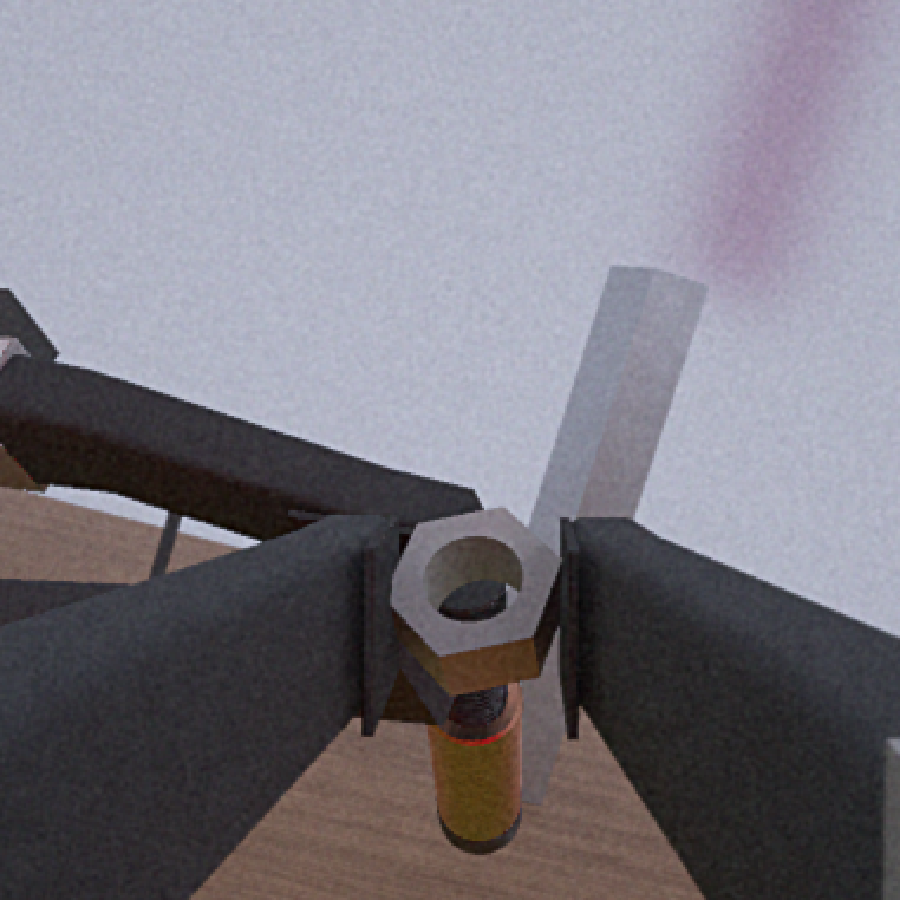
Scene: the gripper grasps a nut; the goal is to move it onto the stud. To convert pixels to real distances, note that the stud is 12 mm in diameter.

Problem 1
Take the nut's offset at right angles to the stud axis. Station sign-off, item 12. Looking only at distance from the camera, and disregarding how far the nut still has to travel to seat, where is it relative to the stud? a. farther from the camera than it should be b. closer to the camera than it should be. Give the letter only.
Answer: b
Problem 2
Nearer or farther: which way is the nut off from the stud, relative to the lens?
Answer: Nearer
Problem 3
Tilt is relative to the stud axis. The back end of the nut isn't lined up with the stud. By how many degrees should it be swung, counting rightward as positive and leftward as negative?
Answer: +5°
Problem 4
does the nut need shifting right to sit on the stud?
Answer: no
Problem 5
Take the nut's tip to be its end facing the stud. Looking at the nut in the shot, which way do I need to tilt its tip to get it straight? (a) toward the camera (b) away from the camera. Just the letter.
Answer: b
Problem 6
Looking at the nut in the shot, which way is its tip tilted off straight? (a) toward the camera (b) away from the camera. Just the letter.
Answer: a
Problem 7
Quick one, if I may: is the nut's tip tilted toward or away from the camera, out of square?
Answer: Toward
